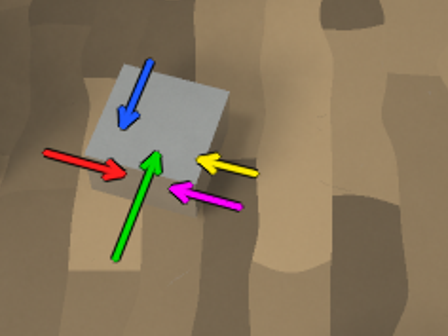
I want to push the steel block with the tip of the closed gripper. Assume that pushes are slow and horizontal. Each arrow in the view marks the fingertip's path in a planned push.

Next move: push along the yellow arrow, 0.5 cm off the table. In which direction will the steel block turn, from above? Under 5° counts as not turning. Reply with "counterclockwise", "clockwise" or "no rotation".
no rotation
